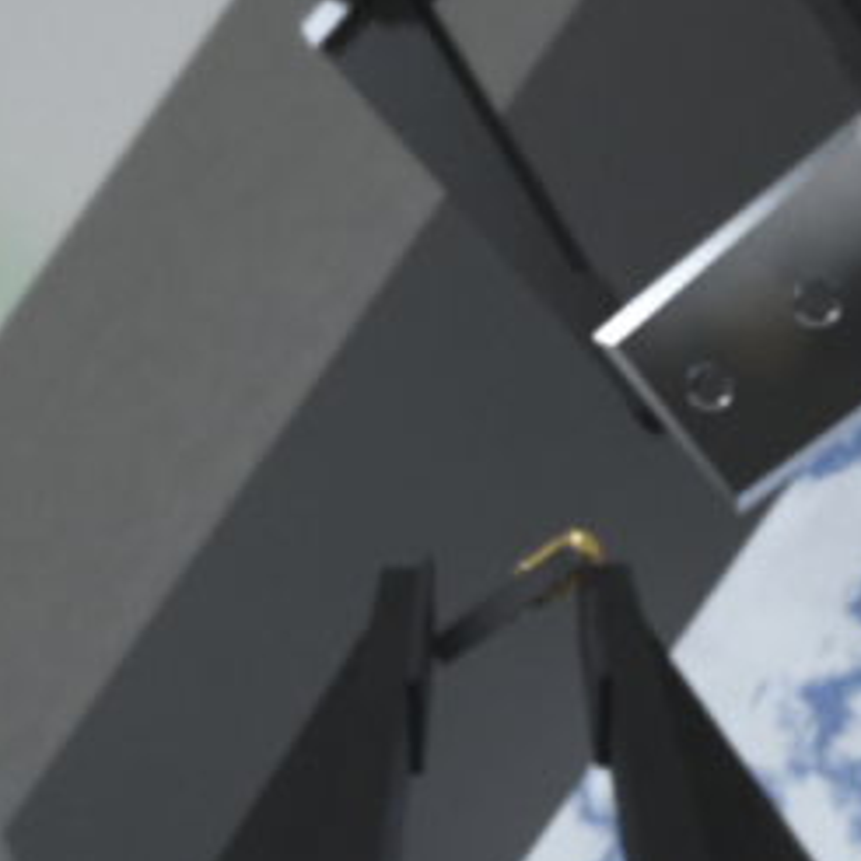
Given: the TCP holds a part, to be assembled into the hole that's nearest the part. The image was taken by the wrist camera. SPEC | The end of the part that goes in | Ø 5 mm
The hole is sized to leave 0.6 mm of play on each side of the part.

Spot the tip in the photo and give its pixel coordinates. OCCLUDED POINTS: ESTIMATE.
(581, 552)

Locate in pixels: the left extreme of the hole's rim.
(688, 385)

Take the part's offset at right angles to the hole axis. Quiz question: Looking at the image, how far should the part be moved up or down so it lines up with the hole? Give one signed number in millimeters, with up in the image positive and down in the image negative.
+4.0 mm

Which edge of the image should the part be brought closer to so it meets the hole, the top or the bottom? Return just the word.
top

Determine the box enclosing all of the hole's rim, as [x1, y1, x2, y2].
[688, 366, 729, 407]

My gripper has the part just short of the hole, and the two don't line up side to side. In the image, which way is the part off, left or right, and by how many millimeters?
Left, 2.0 mm

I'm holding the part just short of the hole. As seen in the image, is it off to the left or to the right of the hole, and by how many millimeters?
To the left, 2.0 mm

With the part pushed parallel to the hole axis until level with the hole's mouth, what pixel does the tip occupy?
(694, 412)

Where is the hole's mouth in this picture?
(708, 386)

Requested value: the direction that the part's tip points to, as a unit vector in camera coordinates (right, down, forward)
[0.47, -0.33, 0.82]

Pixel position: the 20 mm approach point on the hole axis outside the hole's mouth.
(682, 418)

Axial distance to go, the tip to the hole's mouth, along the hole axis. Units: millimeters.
65.5 mm

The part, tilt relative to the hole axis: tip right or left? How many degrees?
Right, 11°

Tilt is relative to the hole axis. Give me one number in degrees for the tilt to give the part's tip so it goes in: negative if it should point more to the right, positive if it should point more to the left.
+11°

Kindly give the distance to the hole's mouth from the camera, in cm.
22.1 cm
